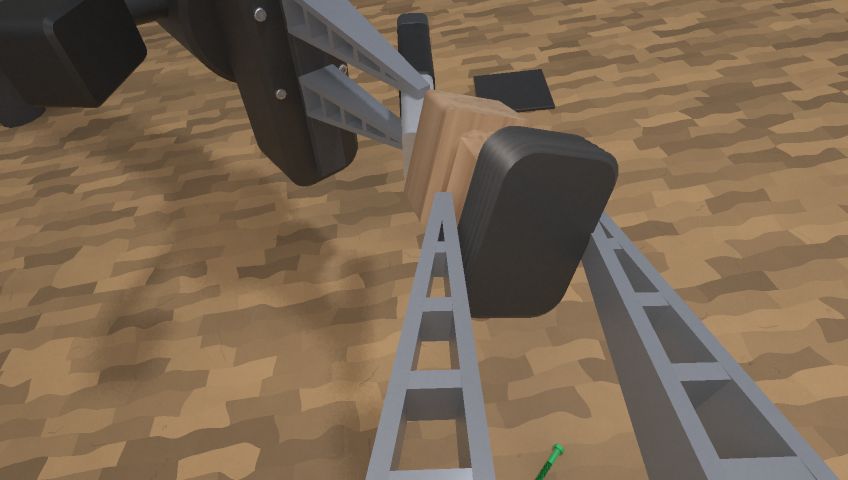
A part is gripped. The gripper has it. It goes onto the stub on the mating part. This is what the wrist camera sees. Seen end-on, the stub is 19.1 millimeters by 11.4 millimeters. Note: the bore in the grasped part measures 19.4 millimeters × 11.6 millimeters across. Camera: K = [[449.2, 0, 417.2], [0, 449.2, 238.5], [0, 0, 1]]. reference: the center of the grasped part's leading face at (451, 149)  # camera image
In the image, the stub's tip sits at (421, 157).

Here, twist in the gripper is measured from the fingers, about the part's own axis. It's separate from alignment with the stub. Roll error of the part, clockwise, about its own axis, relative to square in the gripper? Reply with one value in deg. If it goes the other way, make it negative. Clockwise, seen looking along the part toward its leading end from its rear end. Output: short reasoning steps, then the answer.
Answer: Across its leading end, its midline runs from (438, 197) to (465, 94)
Square in the fingers, that would run from (449, 197) to (454, 94)
So it's rolled about 12° clockwise
Answer: 12

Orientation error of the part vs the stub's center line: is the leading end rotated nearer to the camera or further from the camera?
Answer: Further

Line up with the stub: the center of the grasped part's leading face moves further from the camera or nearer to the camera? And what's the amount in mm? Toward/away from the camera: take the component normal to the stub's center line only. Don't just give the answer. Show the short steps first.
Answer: Leading end at (451, 149), stub at (421, 157)
Gap along the axis ≈ 8.8 mm
Pushed straight on, it lands at (449, 131)
Its miss has a component of 23.3 px nearer to the camera
Scale that way ≈ 2.68 px/mm
Offset = 23.3 / 2.68 = 8.7 mm
Answer: Further, 8.7 mm

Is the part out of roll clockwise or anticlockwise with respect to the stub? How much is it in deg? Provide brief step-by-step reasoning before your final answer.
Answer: Across its leading end, its midline runs from (438, 197) to (465, 94)
Matched to the stub, that would run from (452, 197) to (450, 94)
So it's rolled about 16° clockwise
Answer: Clockwise, 16 degrees

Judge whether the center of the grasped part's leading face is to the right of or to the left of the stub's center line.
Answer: Right

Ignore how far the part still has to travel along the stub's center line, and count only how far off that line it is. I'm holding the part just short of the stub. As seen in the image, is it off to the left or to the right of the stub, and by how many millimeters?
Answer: To the right, 9.4 mm

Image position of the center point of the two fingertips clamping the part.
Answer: (509, 199)

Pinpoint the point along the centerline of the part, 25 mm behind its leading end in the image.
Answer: (485, 186)

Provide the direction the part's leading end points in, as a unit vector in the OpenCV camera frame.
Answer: [-0.26, -0.52, 0.81]

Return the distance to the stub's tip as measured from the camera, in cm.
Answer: 14.4 cm

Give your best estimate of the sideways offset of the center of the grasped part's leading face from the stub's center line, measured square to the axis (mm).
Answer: 12.8 mm
